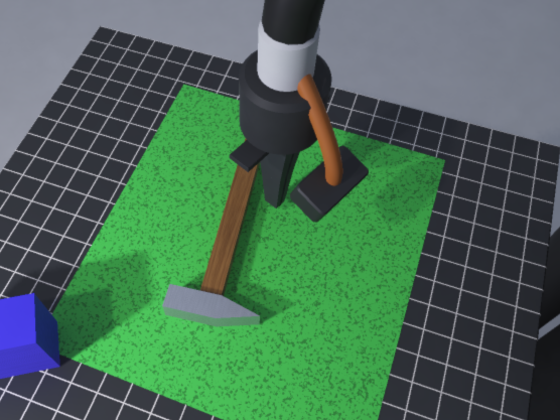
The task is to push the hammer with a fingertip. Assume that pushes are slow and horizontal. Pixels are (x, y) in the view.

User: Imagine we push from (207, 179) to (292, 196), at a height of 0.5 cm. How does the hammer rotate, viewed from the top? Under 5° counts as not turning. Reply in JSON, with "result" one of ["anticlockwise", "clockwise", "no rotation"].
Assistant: {"result": "clockwise"}

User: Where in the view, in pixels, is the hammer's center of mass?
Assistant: (209, 291)

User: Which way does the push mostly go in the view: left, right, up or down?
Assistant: right
